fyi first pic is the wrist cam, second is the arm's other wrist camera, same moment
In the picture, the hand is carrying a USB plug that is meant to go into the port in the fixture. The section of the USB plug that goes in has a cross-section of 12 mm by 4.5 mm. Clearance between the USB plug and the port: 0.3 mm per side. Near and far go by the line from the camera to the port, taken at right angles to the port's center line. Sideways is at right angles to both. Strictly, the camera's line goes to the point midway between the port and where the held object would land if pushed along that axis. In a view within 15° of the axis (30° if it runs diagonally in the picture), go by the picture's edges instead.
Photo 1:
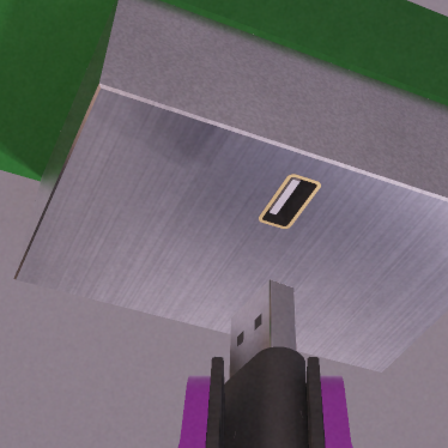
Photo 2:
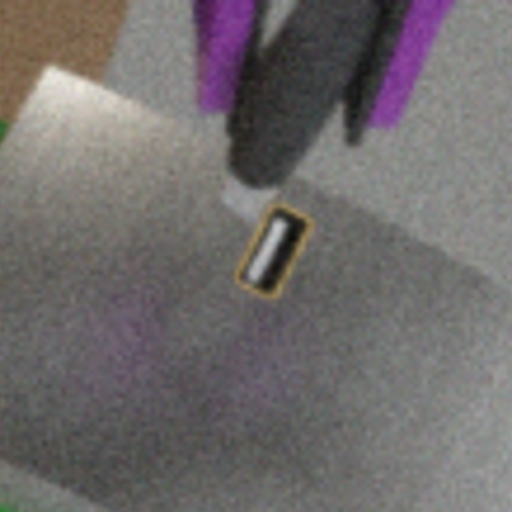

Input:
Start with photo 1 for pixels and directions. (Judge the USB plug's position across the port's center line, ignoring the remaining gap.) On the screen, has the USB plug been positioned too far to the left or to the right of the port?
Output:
It has been positioned too far to the left.
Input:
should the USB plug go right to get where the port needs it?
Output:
yes
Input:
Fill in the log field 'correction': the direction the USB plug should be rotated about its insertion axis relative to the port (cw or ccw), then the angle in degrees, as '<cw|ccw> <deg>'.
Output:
ccw 6
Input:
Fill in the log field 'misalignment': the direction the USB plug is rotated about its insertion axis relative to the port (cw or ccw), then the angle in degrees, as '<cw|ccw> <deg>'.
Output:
cw 6
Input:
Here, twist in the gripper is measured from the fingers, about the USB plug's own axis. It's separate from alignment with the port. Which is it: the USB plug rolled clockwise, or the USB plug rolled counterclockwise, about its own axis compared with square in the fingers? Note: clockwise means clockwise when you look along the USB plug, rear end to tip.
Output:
clockwise
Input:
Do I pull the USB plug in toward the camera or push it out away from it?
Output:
Push it out away from the camera, 1 mm.
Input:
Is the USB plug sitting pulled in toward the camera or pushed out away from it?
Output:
Pulled in toward the camera, 1 mm.
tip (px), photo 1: (262, 302)
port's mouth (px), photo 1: (289, 202)
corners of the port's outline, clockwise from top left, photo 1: (291, 175), (318, 184), (286, 227), (260, 219)
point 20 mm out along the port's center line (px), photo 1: (292, 299)
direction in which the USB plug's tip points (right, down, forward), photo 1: [-0.01, -0.66, 0.75]
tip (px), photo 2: (262, 177)
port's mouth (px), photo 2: (274, 250)
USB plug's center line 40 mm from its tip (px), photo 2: (328, 12)
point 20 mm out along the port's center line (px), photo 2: (301, 191)
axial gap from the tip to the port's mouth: 21 mm
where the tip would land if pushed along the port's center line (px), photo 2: (238, 241)
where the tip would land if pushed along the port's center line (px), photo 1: (262, 198)
